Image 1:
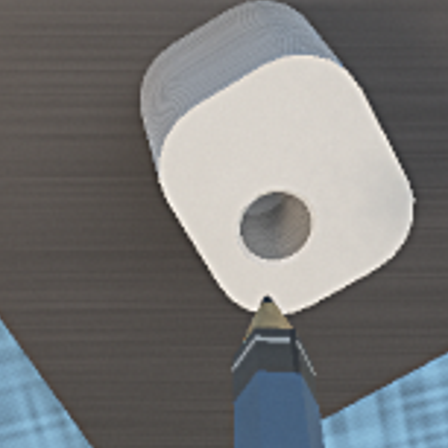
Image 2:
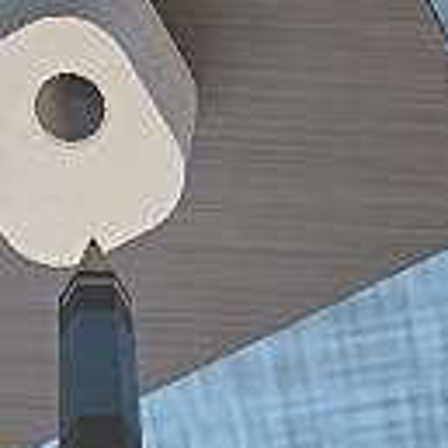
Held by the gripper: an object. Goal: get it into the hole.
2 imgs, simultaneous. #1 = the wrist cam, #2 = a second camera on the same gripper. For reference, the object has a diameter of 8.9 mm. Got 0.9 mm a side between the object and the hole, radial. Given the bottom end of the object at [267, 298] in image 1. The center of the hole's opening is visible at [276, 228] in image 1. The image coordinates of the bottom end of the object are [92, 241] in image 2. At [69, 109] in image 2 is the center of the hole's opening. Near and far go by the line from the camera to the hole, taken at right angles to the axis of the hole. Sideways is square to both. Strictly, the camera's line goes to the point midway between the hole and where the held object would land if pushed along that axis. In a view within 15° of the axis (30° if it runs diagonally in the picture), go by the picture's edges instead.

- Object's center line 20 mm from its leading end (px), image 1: [272, 366]
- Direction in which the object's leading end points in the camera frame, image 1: [0.06, -0.48, 0.88]
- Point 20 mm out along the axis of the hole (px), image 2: [52, 154]
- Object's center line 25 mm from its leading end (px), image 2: [96, 324]
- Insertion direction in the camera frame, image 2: [0.07, -0.50, 0.86]
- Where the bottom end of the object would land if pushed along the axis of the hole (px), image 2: [119, 144]
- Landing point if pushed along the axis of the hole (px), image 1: [227, 195]

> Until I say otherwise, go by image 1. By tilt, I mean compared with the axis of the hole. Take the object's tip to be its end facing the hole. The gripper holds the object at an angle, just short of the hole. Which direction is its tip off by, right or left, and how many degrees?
Right, 6 degrees

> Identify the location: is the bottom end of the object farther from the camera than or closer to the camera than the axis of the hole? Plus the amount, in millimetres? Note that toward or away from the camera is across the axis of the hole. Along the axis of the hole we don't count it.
7.9 mm closer

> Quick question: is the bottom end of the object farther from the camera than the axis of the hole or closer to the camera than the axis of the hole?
Closer

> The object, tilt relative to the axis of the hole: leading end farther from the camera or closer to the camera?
Farther

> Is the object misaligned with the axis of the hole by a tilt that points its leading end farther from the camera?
Yes

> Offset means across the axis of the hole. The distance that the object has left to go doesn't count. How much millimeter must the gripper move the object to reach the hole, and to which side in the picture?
4.8 mm to the right

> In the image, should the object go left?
No
